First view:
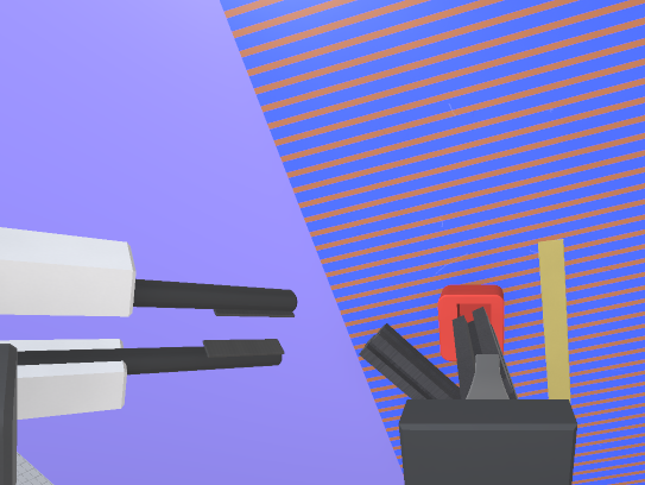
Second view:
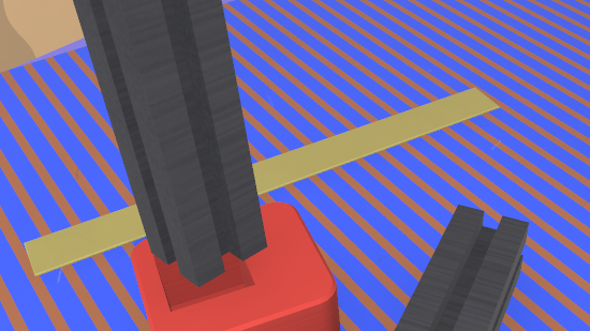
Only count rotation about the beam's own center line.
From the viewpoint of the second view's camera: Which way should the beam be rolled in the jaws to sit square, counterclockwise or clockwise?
Clockwise
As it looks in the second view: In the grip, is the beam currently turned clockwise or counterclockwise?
Counterclockwise
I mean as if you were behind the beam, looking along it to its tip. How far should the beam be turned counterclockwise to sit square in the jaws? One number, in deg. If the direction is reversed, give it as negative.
-22
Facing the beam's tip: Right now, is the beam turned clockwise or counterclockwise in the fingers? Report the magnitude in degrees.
Clockwise, 22°
